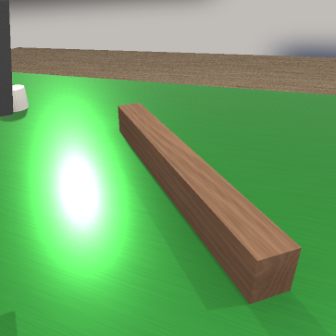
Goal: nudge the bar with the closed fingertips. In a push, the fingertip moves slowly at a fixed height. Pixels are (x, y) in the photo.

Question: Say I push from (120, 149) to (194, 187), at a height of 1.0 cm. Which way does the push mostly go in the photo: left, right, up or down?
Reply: right

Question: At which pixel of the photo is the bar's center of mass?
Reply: (174, 166)

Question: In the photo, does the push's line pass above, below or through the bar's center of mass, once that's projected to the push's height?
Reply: Through it

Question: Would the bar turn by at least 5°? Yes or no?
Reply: No
